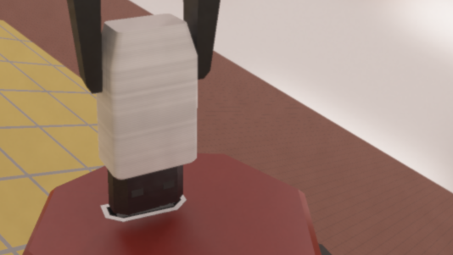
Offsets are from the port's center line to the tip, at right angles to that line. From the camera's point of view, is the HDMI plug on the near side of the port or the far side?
The near side.

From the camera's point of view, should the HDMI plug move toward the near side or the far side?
Toward the far side.

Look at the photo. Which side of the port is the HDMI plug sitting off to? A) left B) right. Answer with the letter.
B

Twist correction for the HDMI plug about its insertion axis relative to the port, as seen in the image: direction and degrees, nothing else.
clockwise 7°
